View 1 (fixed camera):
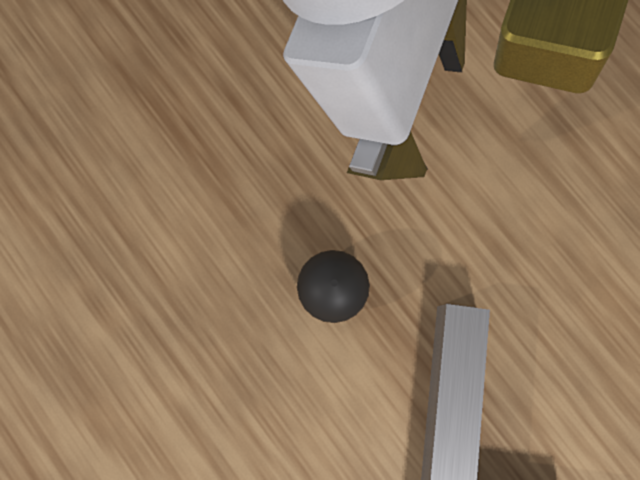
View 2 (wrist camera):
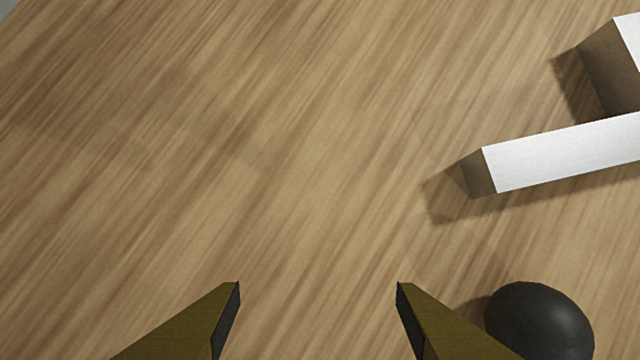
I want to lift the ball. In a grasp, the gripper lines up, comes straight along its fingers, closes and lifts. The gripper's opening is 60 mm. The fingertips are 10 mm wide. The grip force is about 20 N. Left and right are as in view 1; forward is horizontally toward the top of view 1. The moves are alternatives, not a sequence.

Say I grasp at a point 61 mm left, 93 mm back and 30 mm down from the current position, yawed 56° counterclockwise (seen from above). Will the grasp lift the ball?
Yes.

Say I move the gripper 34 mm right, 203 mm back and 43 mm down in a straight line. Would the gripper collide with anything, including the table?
Yes.

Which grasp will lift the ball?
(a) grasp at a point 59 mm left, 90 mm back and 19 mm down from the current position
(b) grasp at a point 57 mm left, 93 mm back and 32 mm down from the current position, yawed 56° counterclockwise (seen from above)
(b)

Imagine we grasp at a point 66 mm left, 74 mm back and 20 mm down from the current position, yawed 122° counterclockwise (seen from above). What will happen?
It slips out as the fingers close.

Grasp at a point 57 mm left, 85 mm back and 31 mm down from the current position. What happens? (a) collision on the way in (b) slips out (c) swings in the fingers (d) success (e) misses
d

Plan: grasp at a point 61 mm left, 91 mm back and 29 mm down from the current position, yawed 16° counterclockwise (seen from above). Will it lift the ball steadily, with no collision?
Yes.

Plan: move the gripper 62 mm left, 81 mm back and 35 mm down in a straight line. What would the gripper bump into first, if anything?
The ball
